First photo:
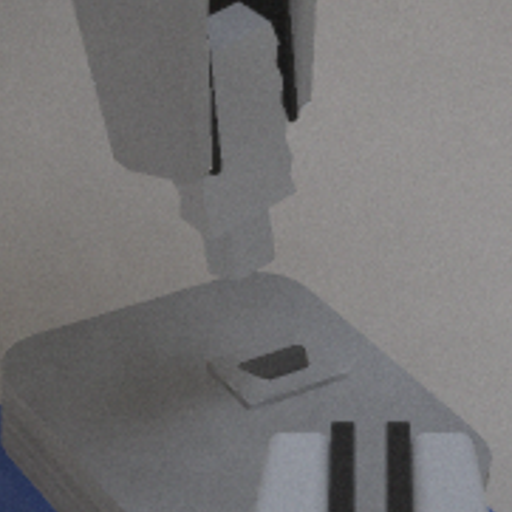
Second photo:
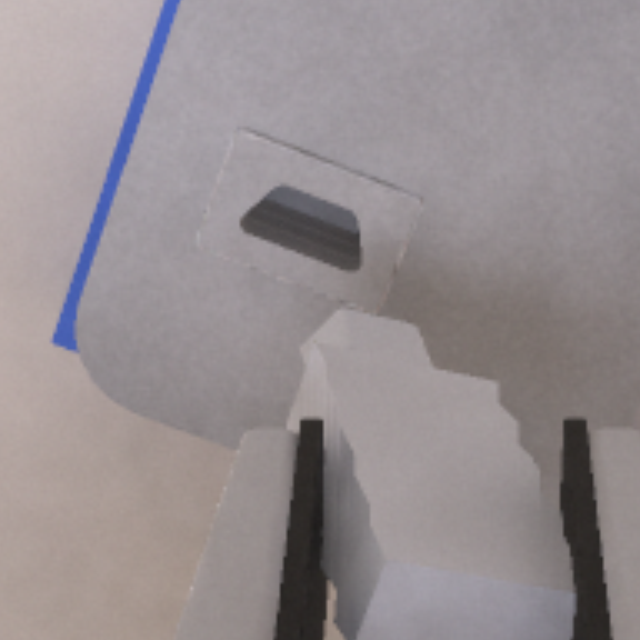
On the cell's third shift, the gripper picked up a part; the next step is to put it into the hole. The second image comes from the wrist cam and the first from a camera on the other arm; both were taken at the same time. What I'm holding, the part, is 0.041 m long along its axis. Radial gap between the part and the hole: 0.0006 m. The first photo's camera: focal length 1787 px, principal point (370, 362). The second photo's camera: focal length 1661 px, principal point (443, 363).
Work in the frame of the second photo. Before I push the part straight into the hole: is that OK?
No. Swing the part's tail end 14 deg to the left, pivoting on its tip. Turn it 3 deg clockwise, as seen from its tail end. Shift the part 8 mm to the left and 1 mm toward the viewer. Then push it straight in.

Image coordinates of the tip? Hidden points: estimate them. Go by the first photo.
(247, 263)

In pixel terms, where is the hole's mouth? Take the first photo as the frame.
(278, 363)

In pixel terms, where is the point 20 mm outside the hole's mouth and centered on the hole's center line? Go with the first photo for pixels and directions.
(290, 258)

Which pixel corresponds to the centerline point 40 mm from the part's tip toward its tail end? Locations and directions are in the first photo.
(212, 39)

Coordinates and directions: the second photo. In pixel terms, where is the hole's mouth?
(308, 225)

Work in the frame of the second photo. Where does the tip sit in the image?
(369, 339)

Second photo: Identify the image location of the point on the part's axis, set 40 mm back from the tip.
(469, 614)

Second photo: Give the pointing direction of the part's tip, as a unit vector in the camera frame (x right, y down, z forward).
[-0.20, -0.47, 0.86]

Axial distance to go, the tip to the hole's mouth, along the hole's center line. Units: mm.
21 mm

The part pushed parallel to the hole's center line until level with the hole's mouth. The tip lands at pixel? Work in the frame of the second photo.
(383, 254)

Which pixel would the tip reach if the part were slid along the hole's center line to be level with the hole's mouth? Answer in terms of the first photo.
(237, 377)
